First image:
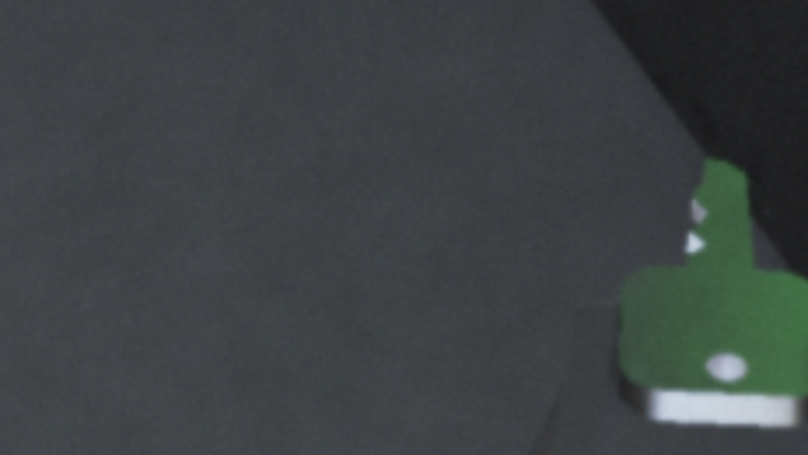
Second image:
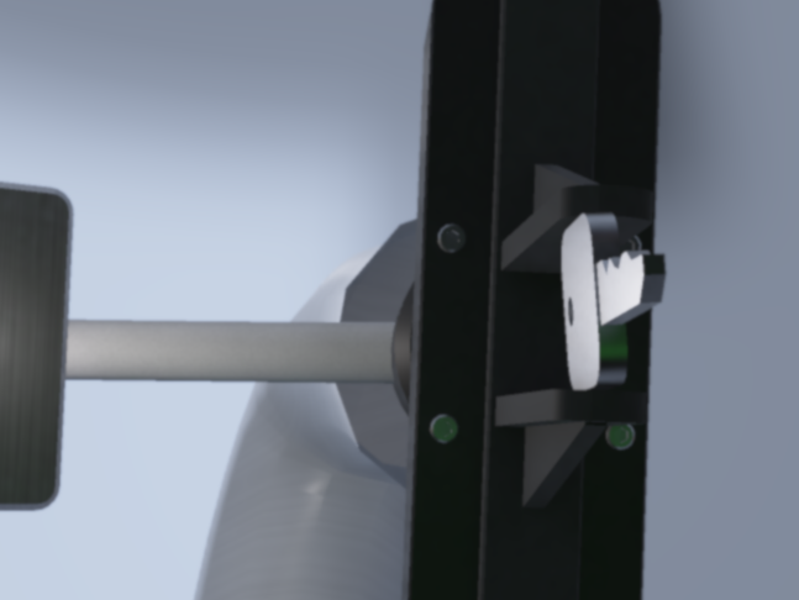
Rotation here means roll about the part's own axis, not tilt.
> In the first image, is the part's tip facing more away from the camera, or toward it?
Away
